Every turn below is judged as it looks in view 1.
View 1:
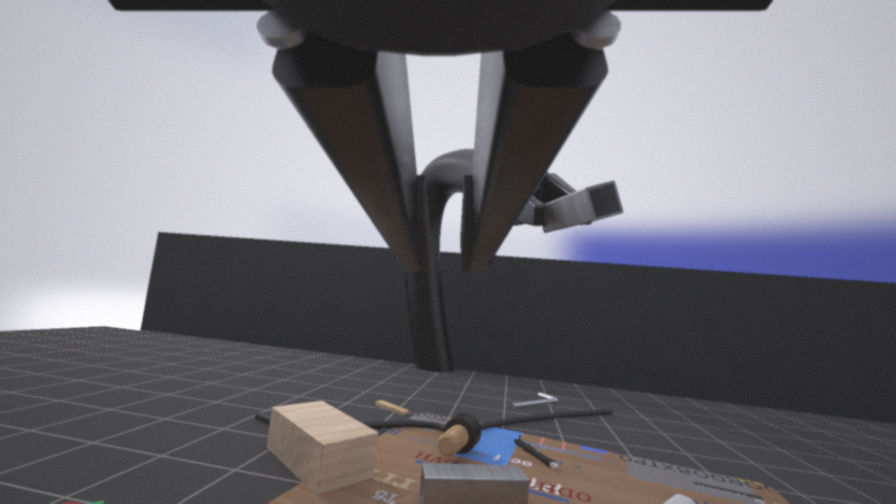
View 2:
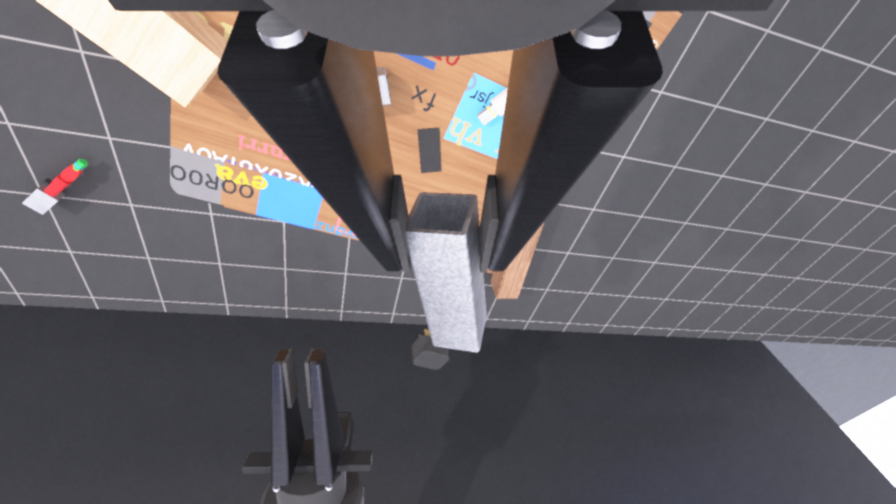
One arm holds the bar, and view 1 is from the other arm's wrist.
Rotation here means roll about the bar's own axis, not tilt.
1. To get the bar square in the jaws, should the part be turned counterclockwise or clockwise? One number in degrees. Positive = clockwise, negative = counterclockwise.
13
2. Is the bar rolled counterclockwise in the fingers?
Yes
